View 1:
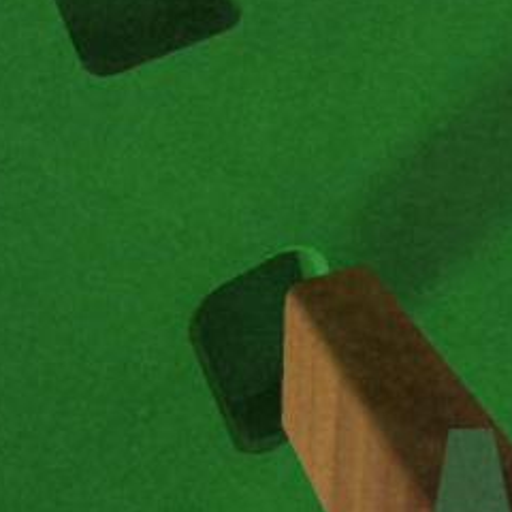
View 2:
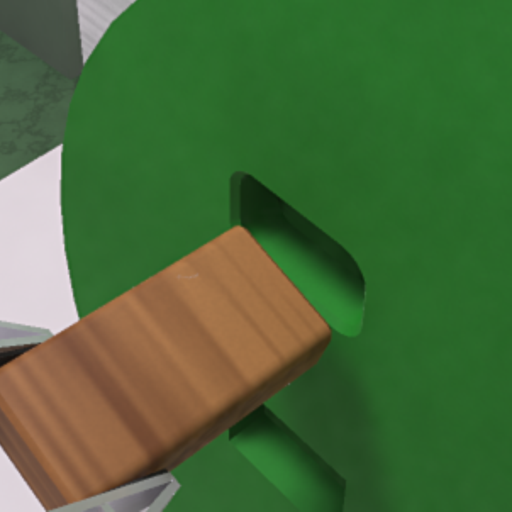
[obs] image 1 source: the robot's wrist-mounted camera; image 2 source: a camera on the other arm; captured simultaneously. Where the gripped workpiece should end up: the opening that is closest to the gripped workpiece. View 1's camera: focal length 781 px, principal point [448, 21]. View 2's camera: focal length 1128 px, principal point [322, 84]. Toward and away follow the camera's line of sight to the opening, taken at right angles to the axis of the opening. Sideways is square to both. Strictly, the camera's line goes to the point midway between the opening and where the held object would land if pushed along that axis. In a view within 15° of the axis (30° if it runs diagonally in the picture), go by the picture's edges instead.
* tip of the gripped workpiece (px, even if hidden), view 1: [324, 344]
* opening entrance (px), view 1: [280, 353]
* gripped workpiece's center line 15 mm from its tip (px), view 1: [369, 415]
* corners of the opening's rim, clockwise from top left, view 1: [189, 310], [311, 242], [355, 388], [250, 459]
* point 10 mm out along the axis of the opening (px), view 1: [308, 396]
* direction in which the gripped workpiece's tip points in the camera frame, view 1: [-0.53, -0.30, 0.80]
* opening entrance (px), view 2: [293, 252]
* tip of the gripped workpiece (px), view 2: [278, 292]
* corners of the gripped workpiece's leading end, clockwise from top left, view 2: [243, 224], [333, 329], [314, 360], [228, 258]
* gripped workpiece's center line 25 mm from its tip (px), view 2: [165, 368]
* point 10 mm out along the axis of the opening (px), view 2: [250, 282]
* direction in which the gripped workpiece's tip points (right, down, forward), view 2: [0.71, -0.38, 0.60]
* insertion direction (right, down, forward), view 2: [0.71, -0.42, 0.57]
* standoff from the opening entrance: 4.7 mm
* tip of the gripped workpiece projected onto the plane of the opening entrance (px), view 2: [298, 279]
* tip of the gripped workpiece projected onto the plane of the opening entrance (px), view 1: [311, 325]
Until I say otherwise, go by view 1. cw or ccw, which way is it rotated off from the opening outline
cw
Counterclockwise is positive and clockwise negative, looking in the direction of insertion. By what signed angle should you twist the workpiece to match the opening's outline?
+16°
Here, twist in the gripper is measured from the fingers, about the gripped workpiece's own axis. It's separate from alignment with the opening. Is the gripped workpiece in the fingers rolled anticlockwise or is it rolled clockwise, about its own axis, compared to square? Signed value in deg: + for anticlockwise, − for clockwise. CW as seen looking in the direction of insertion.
-7
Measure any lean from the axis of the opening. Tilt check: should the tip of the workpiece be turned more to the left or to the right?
left
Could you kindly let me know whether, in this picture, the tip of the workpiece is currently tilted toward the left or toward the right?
The tip is tilted toward the right.
